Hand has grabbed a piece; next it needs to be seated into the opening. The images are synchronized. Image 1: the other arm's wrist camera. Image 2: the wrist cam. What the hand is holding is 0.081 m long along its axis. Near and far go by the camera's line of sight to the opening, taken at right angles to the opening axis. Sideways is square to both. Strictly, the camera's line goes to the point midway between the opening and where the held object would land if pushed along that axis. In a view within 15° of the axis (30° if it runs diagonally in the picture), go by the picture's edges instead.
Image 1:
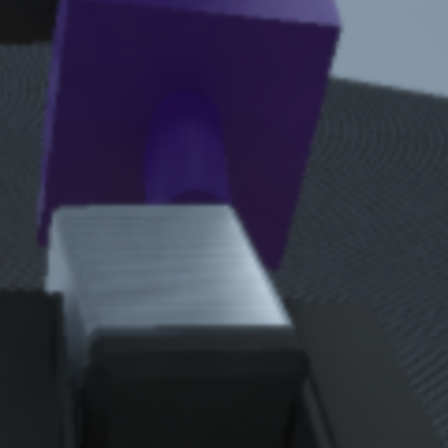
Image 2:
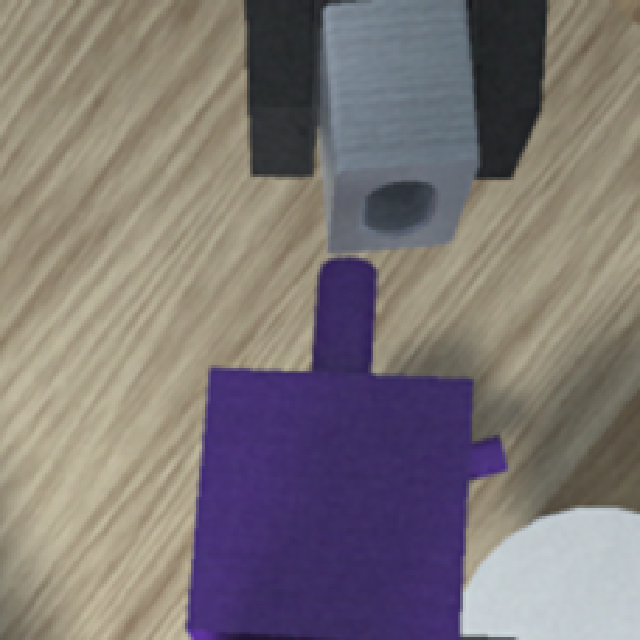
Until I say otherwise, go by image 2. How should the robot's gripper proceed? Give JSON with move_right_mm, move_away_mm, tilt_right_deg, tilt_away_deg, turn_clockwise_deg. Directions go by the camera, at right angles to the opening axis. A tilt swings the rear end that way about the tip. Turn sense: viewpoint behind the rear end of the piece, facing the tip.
{"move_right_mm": 6.6, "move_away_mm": 2.8, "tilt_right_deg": 7, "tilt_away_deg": 7, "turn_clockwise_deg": 2}
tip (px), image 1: (190, 241)
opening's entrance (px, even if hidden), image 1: (133, 310)
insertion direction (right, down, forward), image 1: [0.10, 0.54, -0.84]
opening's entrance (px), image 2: (397, 210)
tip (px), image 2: (347, 282)
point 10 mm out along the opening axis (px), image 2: (404, 292)
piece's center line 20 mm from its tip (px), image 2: (336, 443)
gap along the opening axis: 9.1 mm
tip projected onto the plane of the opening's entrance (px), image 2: (341, 207)
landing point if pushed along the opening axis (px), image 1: (211, 290)
